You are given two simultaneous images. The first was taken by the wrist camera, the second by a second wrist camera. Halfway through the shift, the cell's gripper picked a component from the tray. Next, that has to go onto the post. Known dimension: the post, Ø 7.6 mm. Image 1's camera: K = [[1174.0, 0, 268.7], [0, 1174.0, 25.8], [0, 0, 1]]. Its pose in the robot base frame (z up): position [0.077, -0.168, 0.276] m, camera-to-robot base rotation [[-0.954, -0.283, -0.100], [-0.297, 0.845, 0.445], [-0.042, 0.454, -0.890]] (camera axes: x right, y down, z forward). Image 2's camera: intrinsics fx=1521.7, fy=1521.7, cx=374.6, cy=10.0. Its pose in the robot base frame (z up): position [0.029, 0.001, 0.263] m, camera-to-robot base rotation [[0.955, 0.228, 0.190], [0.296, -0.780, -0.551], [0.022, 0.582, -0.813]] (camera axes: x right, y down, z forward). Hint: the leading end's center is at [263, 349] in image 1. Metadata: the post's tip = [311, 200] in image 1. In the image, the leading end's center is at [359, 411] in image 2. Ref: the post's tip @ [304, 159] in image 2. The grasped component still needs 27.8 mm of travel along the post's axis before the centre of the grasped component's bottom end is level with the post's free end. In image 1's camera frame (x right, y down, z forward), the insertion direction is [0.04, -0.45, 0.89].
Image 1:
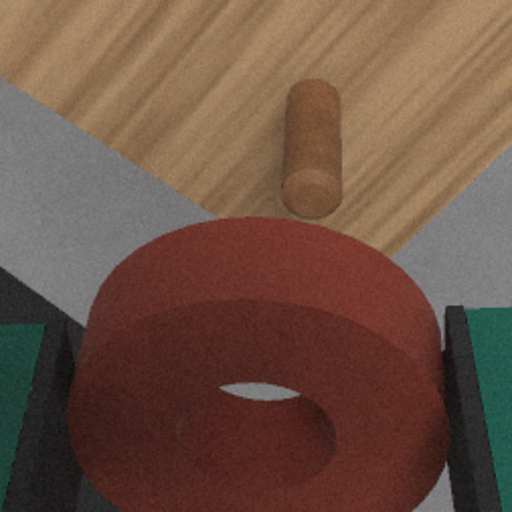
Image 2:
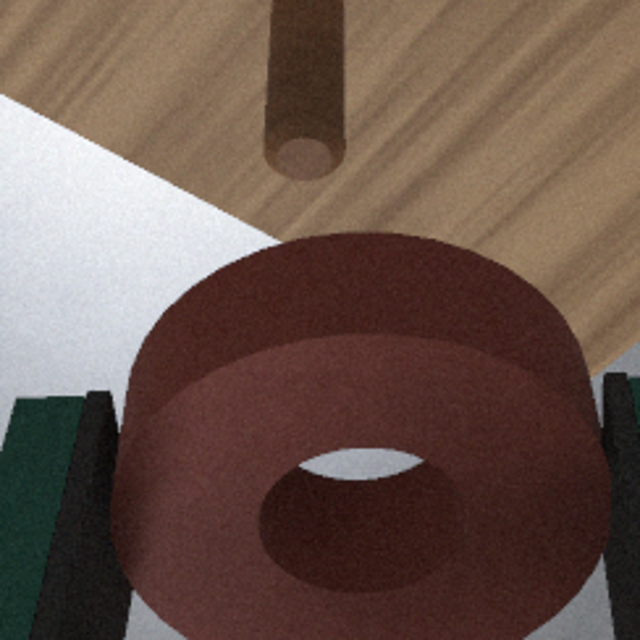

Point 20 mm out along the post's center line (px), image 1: [310, 310]
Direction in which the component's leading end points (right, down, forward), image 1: [0.06, -0.53, 0.85]
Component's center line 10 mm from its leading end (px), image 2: [363, 514]
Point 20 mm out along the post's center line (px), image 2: [300, 323]
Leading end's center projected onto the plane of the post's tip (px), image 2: [355, 170]
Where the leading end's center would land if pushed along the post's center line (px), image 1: [274, 189]

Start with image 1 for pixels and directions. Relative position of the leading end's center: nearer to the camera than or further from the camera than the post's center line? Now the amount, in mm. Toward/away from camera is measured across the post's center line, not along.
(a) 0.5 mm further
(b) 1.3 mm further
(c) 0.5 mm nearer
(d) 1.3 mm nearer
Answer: d

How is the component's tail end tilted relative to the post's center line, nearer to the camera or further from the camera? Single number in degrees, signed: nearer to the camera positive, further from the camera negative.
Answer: -5

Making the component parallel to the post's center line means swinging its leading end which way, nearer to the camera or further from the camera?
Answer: Further

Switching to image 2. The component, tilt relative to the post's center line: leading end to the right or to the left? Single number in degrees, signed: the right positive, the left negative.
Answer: -1
